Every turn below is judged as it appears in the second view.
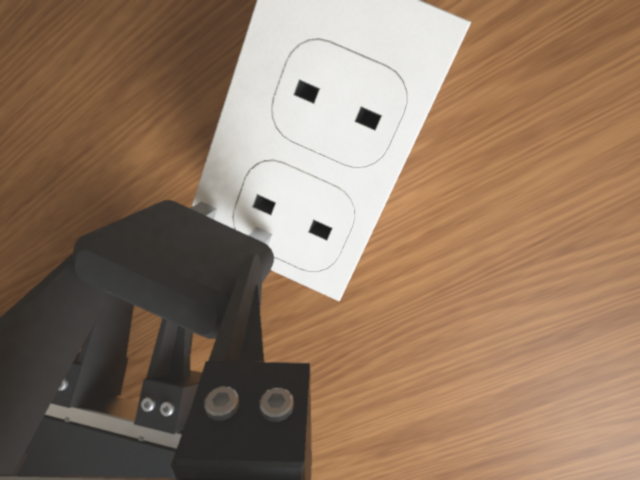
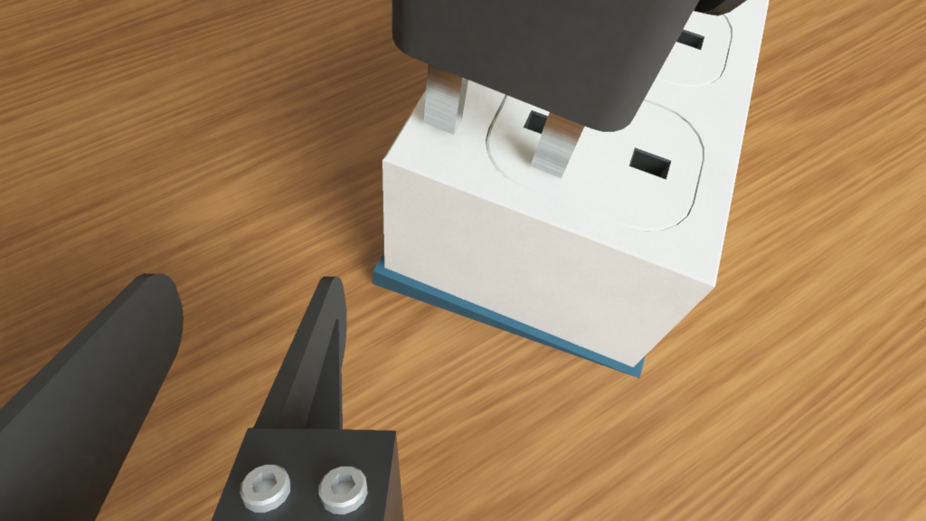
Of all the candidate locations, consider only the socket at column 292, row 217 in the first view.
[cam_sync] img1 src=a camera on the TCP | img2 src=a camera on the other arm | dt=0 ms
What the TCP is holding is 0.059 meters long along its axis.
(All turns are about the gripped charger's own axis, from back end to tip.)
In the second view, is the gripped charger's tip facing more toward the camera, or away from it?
Away
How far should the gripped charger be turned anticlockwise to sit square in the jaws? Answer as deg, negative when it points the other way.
+22
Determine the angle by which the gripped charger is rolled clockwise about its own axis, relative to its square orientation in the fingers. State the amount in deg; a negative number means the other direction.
+22
